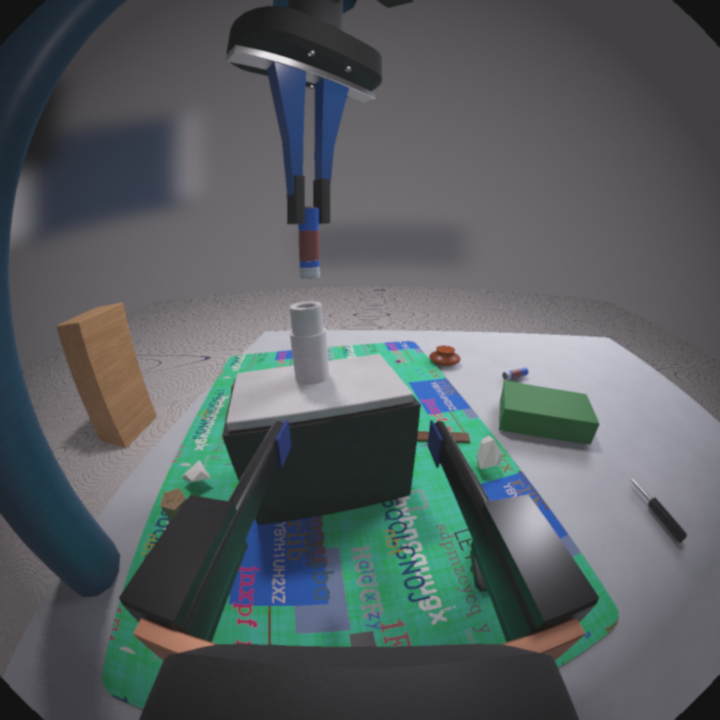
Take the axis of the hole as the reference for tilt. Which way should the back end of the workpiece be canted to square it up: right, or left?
It should be canted left.

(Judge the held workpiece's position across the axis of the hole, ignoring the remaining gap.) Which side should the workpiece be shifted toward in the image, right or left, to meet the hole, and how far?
Left, 4.6 mm

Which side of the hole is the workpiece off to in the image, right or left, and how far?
Right, 4.6 mm
